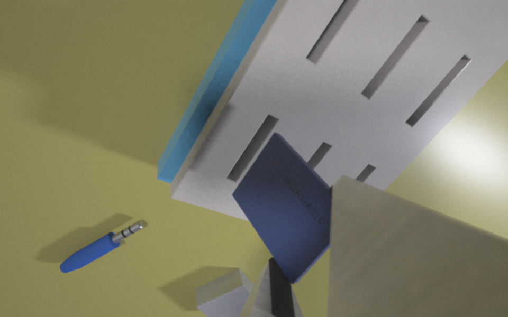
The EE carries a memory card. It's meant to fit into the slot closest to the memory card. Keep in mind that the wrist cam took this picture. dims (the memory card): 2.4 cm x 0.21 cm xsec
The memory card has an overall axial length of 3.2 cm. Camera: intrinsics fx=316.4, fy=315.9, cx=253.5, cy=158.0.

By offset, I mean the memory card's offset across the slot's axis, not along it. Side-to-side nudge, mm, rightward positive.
1 mm
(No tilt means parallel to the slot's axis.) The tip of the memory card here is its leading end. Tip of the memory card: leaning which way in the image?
Left
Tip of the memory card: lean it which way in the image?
Right
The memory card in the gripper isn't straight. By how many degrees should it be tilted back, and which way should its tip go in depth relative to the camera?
16°, tip away from the camera
